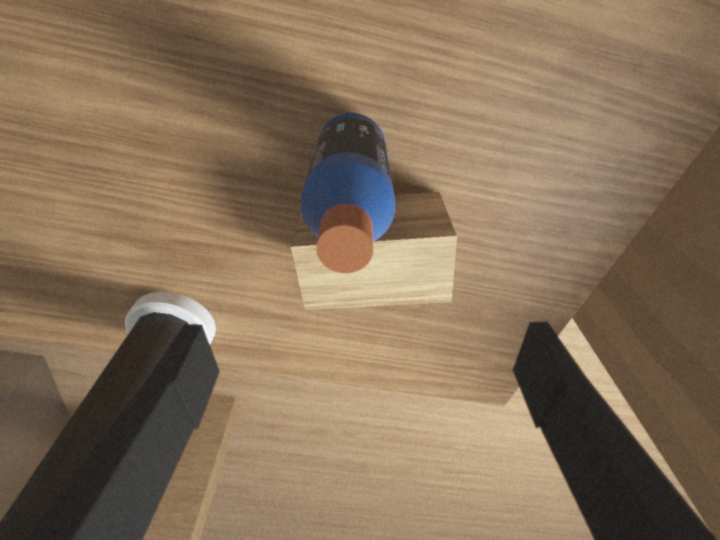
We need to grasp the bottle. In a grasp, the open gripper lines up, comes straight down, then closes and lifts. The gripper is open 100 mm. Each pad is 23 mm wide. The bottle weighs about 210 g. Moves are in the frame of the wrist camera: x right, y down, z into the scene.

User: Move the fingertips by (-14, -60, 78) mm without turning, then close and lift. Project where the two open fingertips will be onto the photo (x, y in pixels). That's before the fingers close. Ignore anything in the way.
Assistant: (243, 206) and (430, 205)

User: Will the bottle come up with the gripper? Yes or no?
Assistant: Yes

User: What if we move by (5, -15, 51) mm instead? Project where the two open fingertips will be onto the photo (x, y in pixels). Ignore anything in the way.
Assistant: (265, 293) and (482, 292)

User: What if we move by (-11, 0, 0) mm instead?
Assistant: (179, 348) and (486, 347)
